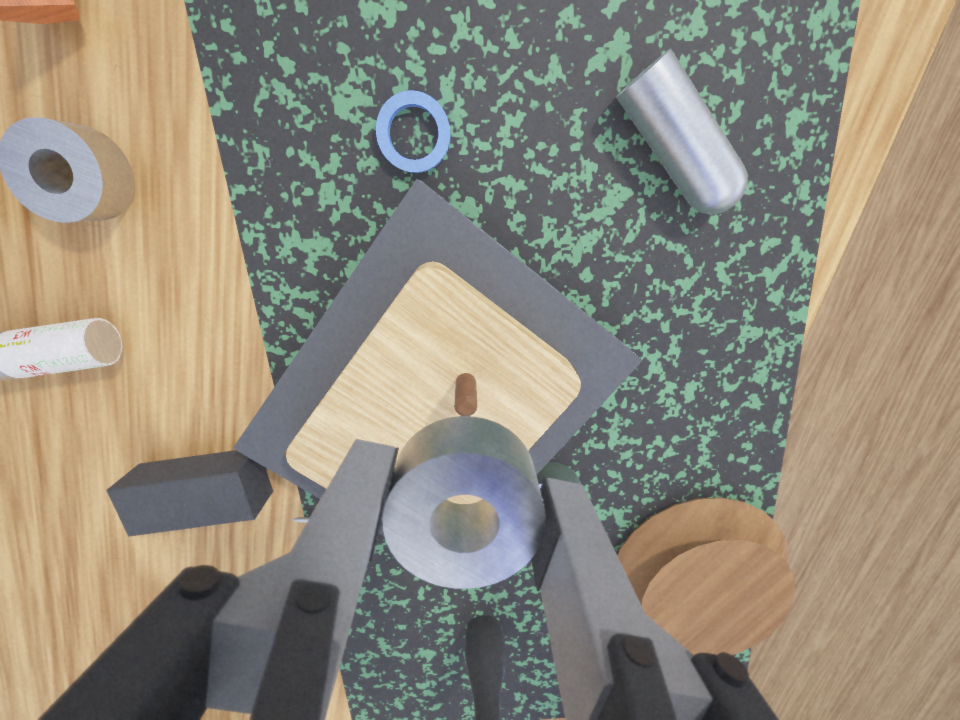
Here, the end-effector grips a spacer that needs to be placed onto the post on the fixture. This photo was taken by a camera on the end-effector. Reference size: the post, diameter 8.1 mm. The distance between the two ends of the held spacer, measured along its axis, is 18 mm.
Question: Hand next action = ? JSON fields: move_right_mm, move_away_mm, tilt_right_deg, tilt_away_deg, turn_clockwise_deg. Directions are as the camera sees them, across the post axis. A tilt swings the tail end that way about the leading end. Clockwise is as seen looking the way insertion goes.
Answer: {"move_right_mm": 0.2, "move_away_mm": -0.8, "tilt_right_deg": 0, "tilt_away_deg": 0, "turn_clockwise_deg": 0}
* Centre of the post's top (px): (465, 407)
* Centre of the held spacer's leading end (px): (464, 478)
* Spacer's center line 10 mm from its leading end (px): (464, 502)
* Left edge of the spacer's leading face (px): (394, 478)
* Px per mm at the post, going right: 2.9
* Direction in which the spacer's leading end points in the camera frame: [-0.03, -0.33, 0.94]
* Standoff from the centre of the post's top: 41.4 mm
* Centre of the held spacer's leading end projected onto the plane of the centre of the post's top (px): (465, 410)
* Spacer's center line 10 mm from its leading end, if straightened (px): (464, 502)
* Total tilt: 0°
